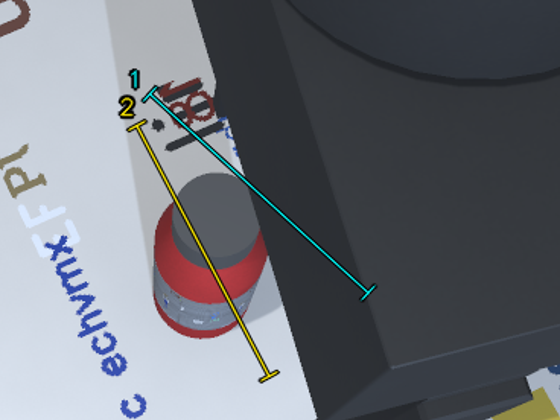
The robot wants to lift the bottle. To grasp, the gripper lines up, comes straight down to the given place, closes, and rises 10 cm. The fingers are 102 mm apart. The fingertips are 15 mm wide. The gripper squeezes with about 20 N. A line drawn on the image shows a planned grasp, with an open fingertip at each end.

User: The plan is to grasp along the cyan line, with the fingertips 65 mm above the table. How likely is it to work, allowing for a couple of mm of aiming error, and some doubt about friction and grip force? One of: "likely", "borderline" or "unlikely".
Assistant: unlikely
